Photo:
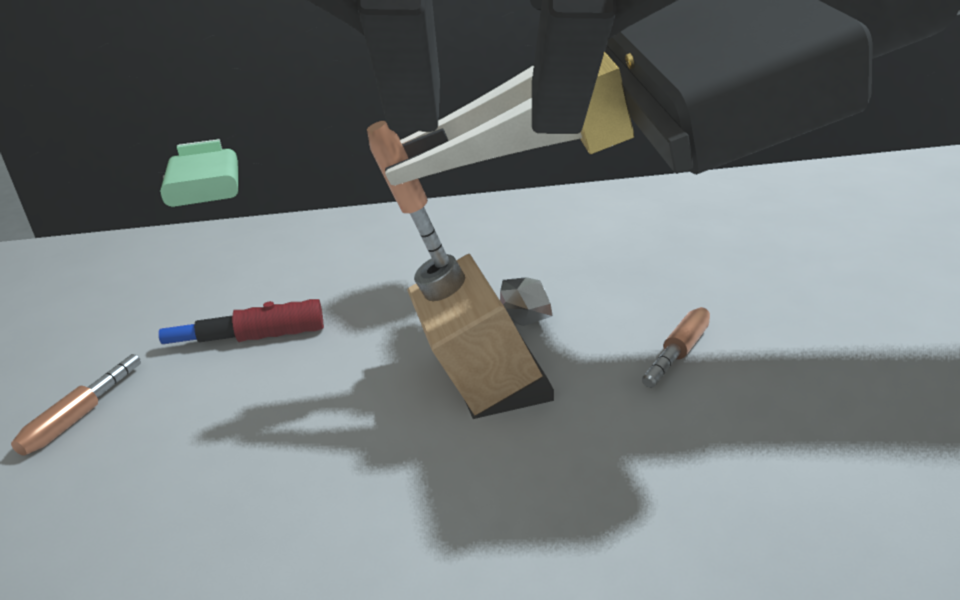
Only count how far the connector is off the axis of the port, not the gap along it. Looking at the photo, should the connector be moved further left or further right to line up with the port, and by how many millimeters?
Further left, 4 mm
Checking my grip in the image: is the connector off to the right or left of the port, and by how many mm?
Right, 4 mm
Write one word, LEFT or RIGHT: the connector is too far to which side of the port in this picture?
RIGHT
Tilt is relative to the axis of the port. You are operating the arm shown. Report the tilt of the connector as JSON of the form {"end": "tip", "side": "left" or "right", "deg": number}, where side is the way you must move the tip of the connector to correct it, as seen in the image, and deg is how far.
{"end": "tip", "side": "right", "deg": 4}
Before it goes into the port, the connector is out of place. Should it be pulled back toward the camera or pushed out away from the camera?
Pushed out
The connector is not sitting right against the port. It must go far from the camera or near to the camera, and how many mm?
Far from the camera, by 1 mm.
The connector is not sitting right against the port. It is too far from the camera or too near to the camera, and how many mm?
Too near to the camera, by 1 mm.
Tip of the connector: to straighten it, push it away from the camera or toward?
Toward
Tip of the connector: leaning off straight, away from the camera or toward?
Away
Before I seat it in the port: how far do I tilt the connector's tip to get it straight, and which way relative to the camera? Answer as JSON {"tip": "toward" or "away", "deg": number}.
{"tip": "toward", "deg": 2}
